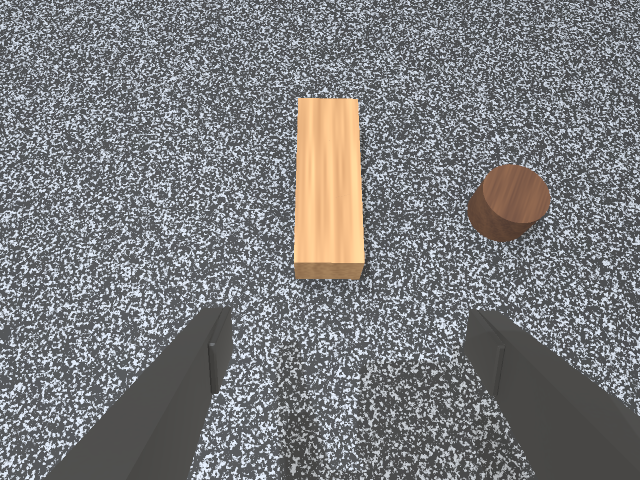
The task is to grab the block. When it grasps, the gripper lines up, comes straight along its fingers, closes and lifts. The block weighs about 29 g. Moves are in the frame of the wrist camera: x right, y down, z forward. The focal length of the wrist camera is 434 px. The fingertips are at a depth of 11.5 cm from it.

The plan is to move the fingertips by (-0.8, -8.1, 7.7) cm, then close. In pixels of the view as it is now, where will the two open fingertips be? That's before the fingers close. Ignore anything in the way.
(248, 109) and (389, 111)

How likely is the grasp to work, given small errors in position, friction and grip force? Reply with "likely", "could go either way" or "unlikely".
unlikely

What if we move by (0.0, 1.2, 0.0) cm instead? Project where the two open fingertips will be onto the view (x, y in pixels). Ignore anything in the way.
(232, 372) and (466, 374)

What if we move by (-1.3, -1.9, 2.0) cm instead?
(202, 255) and (402, 257)

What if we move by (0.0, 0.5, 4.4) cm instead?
(255, 316) and (424, 317)

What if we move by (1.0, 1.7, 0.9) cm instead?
(274, 379) and (490, 381)
